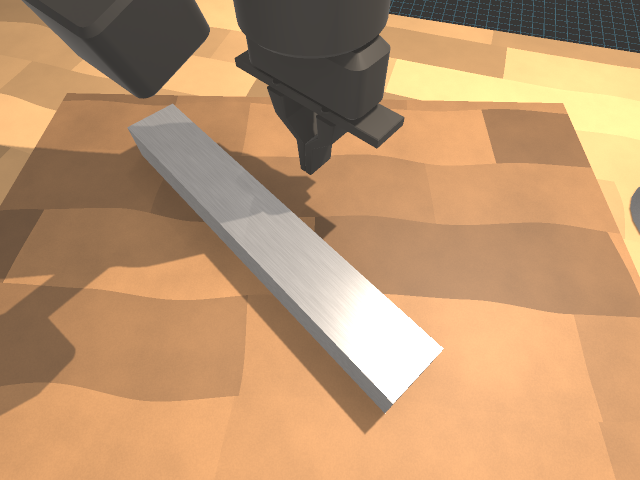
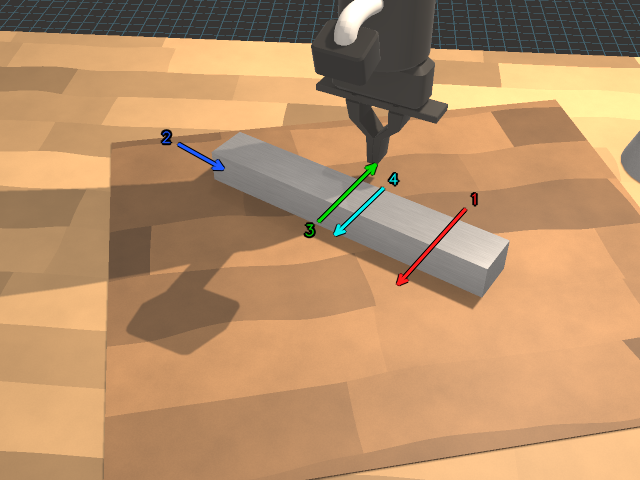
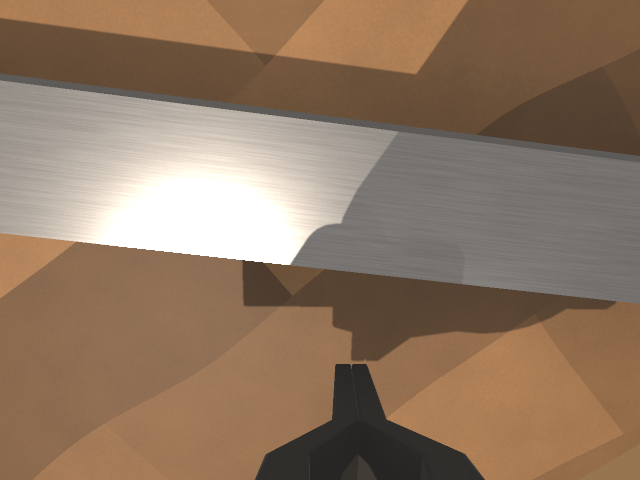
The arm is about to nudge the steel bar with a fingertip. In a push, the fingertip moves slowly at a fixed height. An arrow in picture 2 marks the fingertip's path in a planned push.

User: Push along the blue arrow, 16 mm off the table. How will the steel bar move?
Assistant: It slides along with almost no turn.
